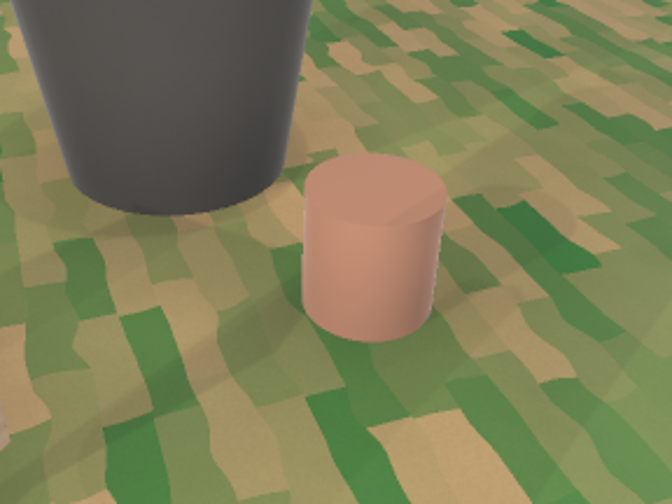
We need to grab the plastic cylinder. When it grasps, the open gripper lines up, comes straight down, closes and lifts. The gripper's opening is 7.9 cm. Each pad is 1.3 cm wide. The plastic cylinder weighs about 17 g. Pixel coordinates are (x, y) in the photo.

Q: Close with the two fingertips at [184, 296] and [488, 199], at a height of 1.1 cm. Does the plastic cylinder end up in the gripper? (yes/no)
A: yes
